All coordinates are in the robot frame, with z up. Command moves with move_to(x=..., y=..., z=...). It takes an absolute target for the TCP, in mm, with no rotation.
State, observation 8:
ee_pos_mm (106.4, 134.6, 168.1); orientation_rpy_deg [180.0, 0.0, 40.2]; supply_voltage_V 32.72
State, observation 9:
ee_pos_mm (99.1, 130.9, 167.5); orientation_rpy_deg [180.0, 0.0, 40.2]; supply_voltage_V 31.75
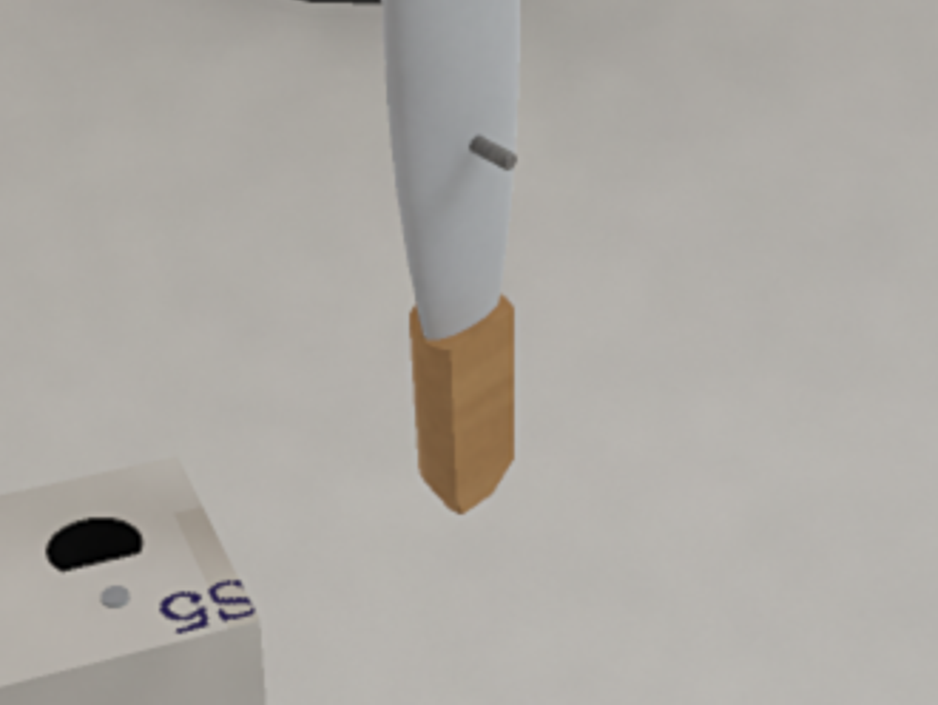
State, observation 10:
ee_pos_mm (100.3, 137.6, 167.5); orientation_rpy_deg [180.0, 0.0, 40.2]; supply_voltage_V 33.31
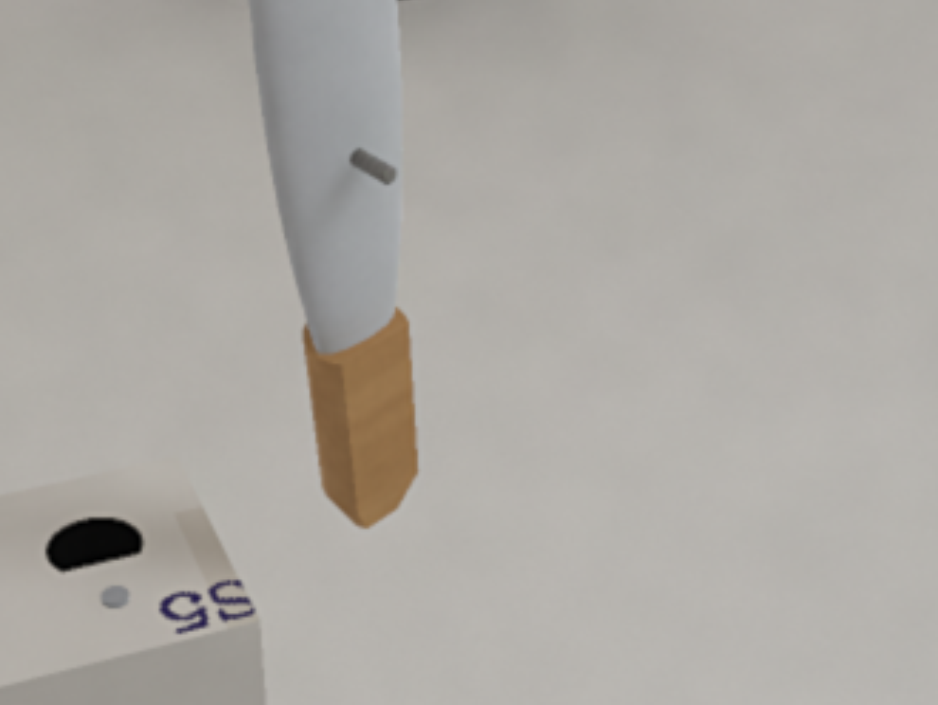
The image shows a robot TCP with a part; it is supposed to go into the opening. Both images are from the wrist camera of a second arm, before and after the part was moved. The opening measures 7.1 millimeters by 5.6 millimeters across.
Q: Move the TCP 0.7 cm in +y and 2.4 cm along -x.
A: move_to(x=76.3, y=144.6, z=167.5)
